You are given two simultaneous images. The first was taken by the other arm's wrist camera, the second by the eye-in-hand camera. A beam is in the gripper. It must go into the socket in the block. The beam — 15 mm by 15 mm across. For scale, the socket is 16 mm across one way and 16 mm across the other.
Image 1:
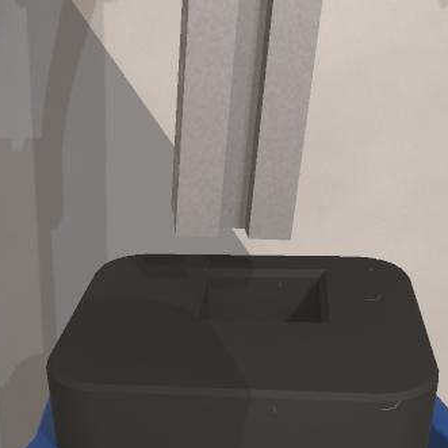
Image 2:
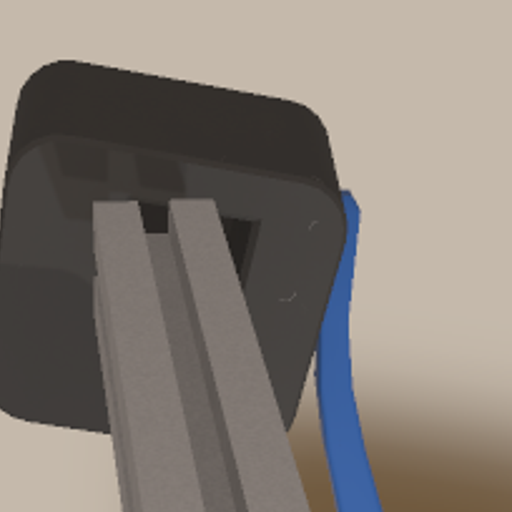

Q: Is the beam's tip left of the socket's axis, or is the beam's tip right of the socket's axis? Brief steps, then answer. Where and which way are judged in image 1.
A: Leading end at [227, 220], socket at [261, 293]
Gap along the axis ≈ 8.5 mm
Pushed straight in, it lands at [227, 278]
Its miss has a component of 33.9 px left
Scale that way ≈ 7.17 px/mm
Offset = 33.9 / 7.17 = 4.7 mm
So: left
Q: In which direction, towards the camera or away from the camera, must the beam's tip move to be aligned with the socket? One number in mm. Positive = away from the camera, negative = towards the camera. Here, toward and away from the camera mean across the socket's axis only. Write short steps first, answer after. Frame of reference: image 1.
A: Image 1: leading end at [227, 220], socket at [261, 293]
Image 2: leading end at [152, 259], socket at [181, 271]
Let g be the gap along the axis, d the offset away from image 1's camera, and s the offset to the right in image 1
s ≈ -4.7 mm
In image 1 it looks 9.8 mm out along the axis: 0.92 g + 0.4 d + 0.01 s = 9.8
In image 2 it looks -1.7 mm out along the axis: 0.44 g - 0.88 d + 0.17 s = -1.7
Solving: g = 8.4 mm, d = 5.2 mm
So: -5.2
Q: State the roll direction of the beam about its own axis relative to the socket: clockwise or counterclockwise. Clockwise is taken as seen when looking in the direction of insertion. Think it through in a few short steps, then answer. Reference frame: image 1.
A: Across its leading end, its midline runs from [173, 218] to [281, 223]
Matched to the socket, that would run from [173, 216] to [282, 225]
So it's rolled about 10° counterclockwise
So: counterclockwise
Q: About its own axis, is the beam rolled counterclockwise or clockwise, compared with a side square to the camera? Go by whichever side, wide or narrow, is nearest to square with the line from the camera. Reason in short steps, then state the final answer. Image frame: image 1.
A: Across its leading end, its midline runs from [173, 218] to [281, 223]
Square to the camera, that would run from [173, 216] to [282, 225]
So it's rolled about 7° counterclockwise
So: counterclockwise
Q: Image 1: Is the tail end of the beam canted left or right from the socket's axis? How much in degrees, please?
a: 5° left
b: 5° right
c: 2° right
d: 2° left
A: b
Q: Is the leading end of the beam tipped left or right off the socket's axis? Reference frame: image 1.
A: left
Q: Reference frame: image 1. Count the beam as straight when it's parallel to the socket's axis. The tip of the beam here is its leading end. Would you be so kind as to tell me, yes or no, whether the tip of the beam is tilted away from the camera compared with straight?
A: No
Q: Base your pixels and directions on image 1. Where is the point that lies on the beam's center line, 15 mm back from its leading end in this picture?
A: [238, 105]
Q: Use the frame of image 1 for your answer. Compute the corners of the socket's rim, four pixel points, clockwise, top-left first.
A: [208, 270], [319, 271], [322, 319], [197, 316]
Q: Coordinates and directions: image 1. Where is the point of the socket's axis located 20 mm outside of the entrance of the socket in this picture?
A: [265, 143]
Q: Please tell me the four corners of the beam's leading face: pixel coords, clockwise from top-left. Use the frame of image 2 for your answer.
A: [93, 202], [213, 198], [208, 312], [94, 316]
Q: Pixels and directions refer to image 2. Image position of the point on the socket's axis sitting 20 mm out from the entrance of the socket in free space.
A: [184, 345]
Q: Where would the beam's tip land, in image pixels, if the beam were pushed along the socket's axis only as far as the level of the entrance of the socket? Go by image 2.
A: [152, 229]
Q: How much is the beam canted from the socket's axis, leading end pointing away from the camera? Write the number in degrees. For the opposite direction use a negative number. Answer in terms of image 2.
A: +1
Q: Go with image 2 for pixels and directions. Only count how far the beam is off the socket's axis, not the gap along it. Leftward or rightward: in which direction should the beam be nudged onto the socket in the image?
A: Rightward
